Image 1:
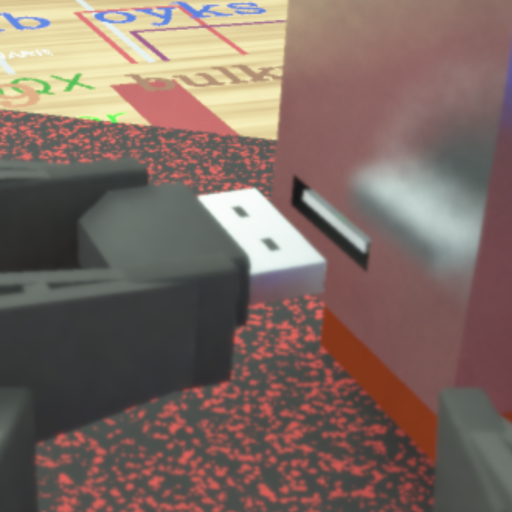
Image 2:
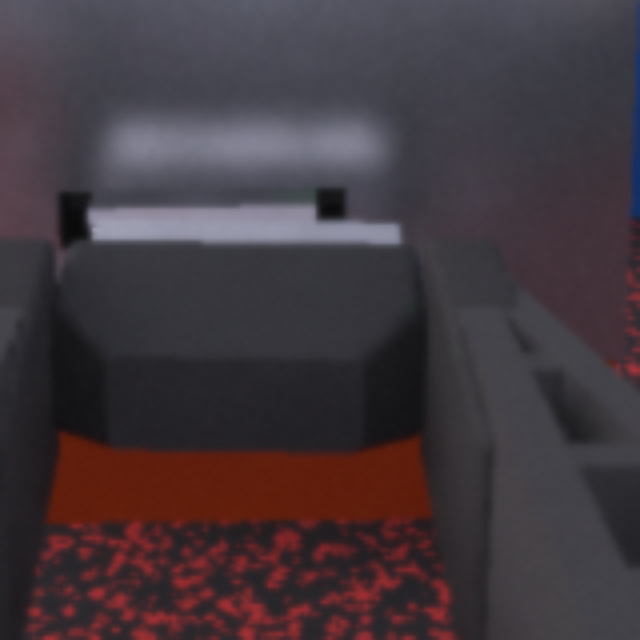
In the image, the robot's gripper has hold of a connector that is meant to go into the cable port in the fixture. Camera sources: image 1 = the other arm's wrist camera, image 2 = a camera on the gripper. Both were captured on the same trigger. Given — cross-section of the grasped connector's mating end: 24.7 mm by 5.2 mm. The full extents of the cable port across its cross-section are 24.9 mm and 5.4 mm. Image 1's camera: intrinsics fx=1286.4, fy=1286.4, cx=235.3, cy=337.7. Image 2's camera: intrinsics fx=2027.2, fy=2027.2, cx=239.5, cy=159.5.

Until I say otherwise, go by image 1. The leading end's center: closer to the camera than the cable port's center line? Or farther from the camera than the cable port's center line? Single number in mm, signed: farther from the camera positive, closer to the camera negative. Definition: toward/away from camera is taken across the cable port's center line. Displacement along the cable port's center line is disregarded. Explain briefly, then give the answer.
Image 1: leading end at (288, 238), cable port at (328, 221)
Image 2: leading end at (247, 250), cable port at (202, 219)
Let g be the gap along the axis, d the offset away from image 1's camera, and s the offset downward in image 1
s ≈ 1.7 mm
In image 1 it looks 6.1 mm out along the axis: 0.89 g + 0.46 d = 6.1
In image 2 it looks 3.9 mm across the axis (right is positive): -0.83 d + 0.55 s = 3.9
Solving: g = 8.7 mm, d = -3.6 mm
Final answer: -3.6
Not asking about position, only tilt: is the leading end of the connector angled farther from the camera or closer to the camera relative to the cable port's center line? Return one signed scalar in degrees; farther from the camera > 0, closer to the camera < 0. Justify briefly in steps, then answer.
If it were straight, the connector would be seen about 64° from end-on
It's seen about 67° from end-on
Its tail end leans 67 - 64 = 3° farther from the camera, so its leading end points closer to the camera
Final answer: -3
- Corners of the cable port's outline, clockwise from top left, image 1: (293, 173), (371, 239), (367, 273), (290, 204)
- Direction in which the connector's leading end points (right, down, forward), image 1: [0.92, -0.17, 0.35]
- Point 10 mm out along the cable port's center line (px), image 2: (199, 258)
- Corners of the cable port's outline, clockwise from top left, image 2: (56, 191), (346, 187), (346, 246), (59, 250)
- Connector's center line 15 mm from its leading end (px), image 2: (241, 322)
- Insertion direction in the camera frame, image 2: [0.01, -0.29, 0.96]
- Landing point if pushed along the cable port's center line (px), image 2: (247, 216)
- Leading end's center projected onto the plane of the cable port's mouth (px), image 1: (341, 230)
